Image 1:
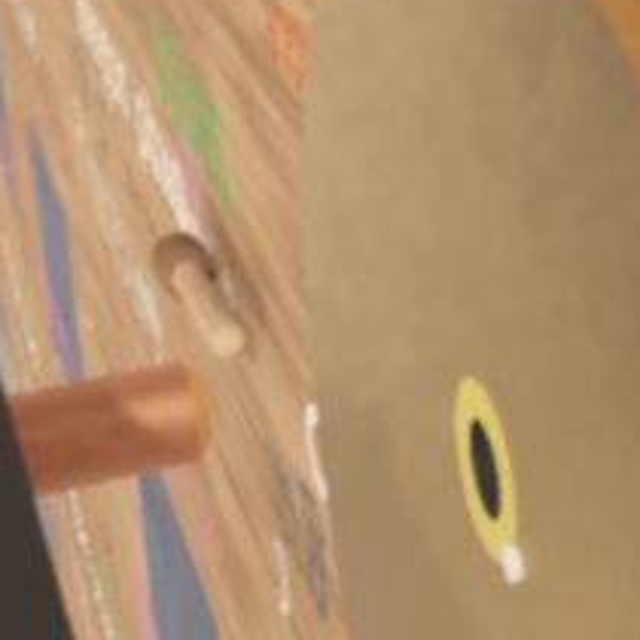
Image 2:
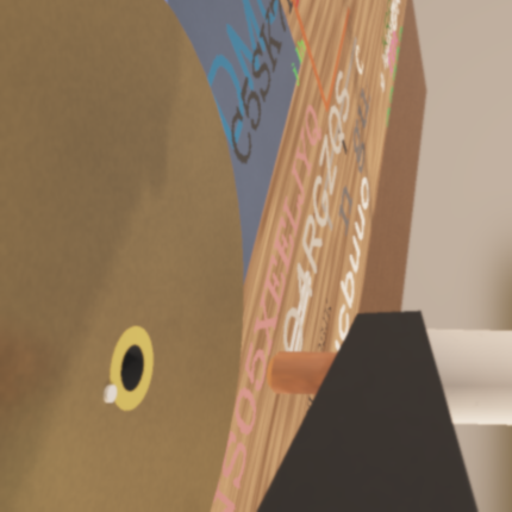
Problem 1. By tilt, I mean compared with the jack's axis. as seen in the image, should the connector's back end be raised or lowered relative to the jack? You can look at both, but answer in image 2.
it should be raised.

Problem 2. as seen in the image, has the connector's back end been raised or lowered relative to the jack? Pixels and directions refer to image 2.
it's been lowered.

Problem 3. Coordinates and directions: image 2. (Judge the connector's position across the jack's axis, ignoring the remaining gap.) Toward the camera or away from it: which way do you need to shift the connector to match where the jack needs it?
Toward

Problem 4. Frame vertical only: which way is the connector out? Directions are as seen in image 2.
Toward the bottom

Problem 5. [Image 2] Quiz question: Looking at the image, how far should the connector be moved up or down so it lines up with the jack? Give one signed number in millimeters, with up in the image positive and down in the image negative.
+1 mm

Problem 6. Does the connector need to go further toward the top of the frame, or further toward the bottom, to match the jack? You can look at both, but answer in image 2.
Further toward the top

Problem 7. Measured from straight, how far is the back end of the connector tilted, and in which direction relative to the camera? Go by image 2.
1.8°, toward the camera
